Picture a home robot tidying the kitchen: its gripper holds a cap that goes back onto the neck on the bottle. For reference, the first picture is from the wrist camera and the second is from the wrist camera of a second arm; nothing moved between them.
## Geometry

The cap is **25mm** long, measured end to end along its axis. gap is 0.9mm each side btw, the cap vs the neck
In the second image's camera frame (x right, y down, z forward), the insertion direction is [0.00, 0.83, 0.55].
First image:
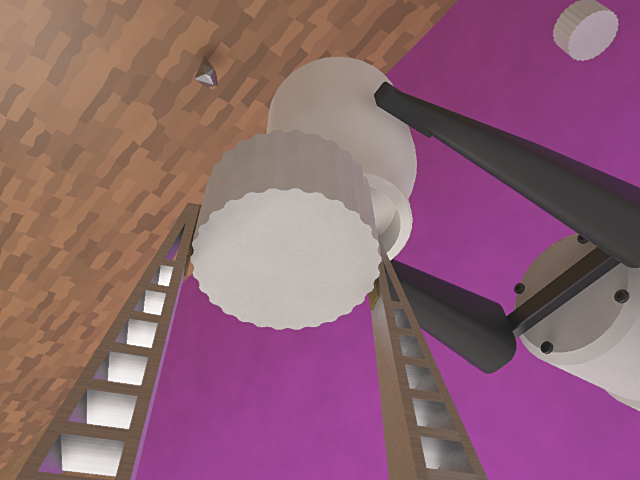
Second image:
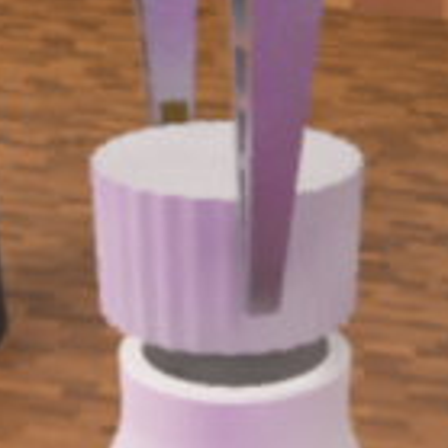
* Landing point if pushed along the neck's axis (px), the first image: (288, 203)
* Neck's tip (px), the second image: (235, 345)
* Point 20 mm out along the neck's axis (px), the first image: (350, 279)
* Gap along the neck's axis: 0 mm
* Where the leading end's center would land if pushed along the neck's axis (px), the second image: (228, 302)
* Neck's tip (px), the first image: (345, 229)
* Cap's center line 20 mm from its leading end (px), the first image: (286, 253)
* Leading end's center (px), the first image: (288, 203)
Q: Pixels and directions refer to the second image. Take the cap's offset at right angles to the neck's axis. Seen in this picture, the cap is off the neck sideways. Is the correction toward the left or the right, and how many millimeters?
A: Toward the right, 1 mm
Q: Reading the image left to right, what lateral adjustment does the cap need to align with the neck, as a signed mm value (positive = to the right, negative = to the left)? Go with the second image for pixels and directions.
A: +1 mm
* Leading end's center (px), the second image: (227, 301)
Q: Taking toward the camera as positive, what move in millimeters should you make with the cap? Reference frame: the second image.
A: 18 mm
